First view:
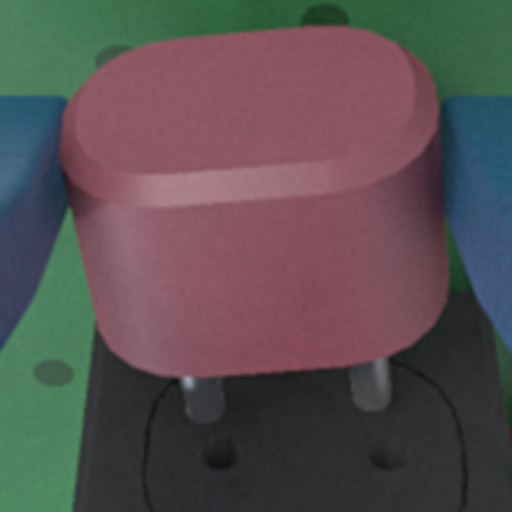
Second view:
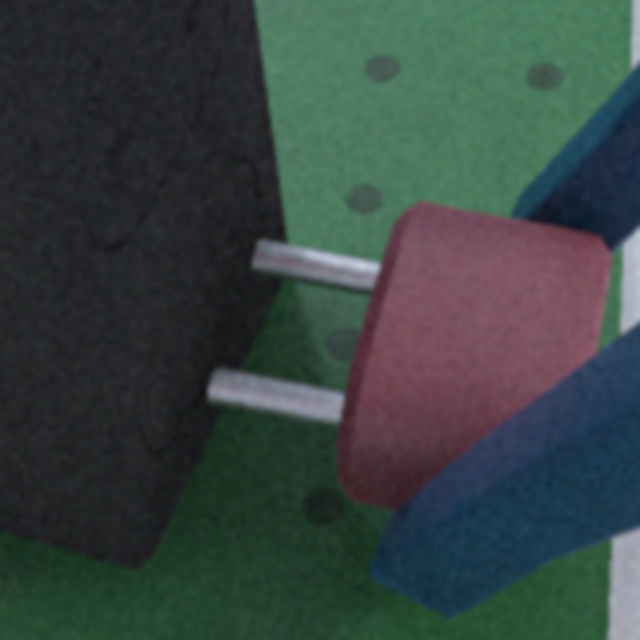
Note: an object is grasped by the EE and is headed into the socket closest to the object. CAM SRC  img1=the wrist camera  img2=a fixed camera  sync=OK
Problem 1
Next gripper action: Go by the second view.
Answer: Swing the object's back end 4 degrees toward the bottom of the picture and 5 degrees toward the viewer, pivoting on its tip. Move the object 1 mm toward the top of the picture and 5 mm toward the viewer. Then guide it straight in.
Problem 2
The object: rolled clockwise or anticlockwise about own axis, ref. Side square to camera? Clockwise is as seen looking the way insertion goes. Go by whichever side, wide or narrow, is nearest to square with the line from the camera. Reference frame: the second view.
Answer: clockwise
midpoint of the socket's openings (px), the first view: [304, 452]
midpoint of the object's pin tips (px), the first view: [289, 405]
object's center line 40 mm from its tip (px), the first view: [249, 130]
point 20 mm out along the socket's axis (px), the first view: [307, 331]
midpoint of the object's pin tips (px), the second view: [232, 318]
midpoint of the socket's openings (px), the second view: [201, 304]
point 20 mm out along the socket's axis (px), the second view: [357, 347]
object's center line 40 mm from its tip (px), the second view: [551, 381]
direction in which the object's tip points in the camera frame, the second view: [-0.98, -0.19, 0.04]
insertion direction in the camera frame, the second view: [-0.96, -0.25, 0.15]
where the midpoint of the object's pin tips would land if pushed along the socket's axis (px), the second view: [211, 312]
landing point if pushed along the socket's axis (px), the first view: [289, 421]
